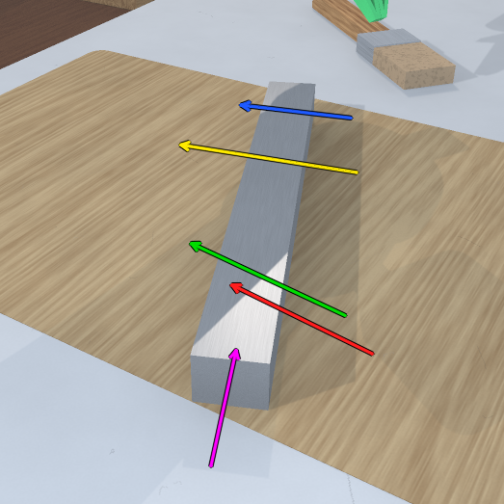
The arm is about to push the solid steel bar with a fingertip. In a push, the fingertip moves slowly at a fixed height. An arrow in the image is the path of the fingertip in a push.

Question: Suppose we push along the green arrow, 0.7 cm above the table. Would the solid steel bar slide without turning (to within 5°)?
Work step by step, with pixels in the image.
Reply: The push goes from [345, 315] to [191, 243].
In the image, it goes mostly left.
The center of mass is at [268, 203]. Projected to the push's height, it's at [268, 209].
The push's line passes below the center of mass.
Pushing left, below the center of mass, turns it clockwise.
Answer: No.
